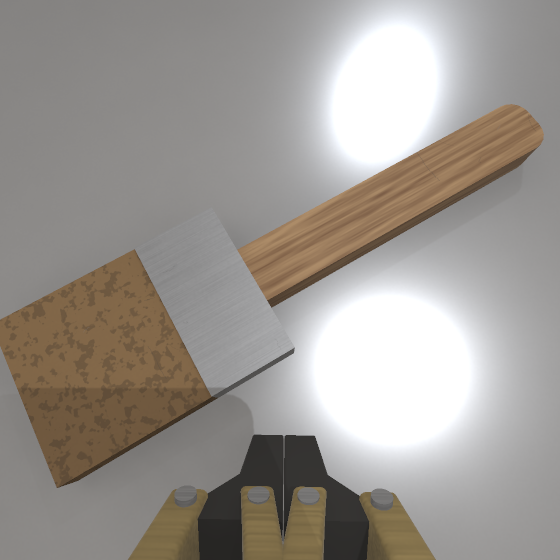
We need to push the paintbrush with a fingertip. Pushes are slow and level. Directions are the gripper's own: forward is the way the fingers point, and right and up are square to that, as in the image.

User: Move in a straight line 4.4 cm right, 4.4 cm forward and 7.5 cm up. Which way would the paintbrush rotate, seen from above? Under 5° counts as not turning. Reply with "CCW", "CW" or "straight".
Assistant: CCW

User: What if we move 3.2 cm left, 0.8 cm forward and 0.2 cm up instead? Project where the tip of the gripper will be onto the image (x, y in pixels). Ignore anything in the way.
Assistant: [173, 437]

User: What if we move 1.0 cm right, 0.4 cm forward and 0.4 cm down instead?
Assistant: [320, 466]
